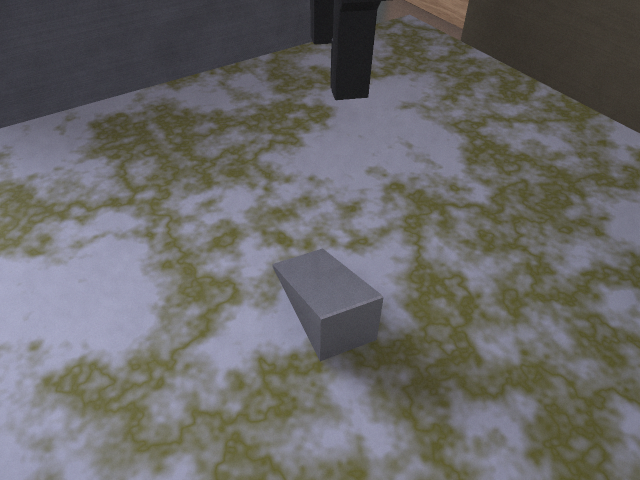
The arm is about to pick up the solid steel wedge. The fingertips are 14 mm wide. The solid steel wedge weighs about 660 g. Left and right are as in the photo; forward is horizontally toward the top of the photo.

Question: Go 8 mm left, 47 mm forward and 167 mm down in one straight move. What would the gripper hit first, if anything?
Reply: The solid steel wedge
